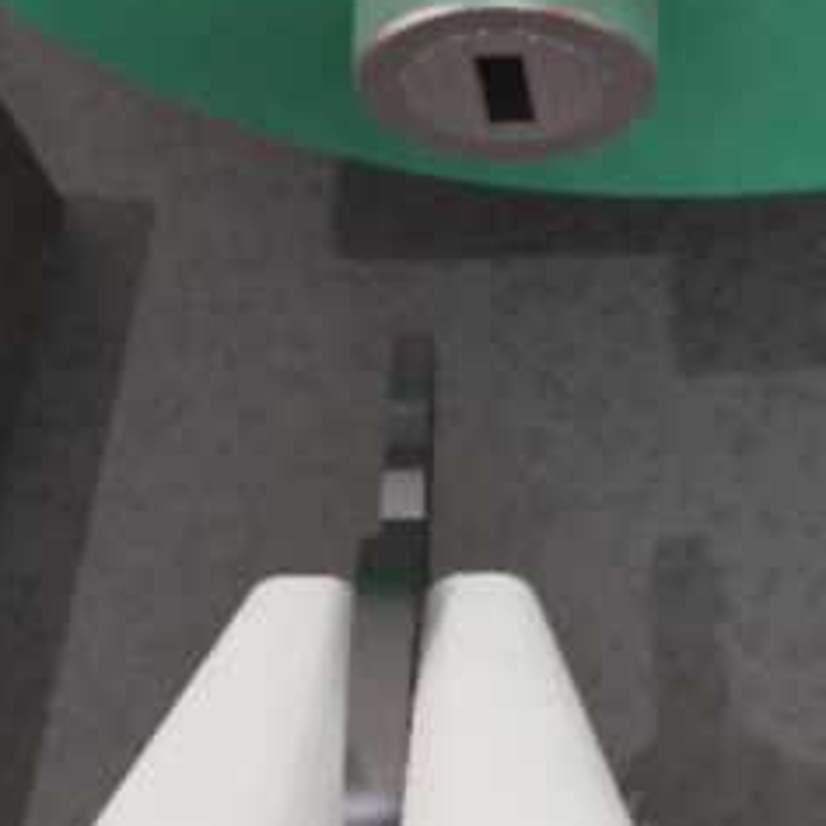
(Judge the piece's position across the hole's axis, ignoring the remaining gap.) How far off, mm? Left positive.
6.1 mm
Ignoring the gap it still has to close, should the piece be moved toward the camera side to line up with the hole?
Yes
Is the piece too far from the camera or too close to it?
Too far from the camera, by 9.5 mm.
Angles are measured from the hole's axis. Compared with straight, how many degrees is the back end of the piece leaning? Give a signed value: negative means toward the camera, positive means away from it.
-6°
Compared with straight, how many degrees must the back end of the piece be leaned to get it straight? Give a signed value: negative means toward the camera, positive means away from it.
+6°
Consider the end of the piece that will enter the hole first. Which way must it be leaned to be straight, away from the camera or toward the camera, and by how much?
Toward the camera, 6°
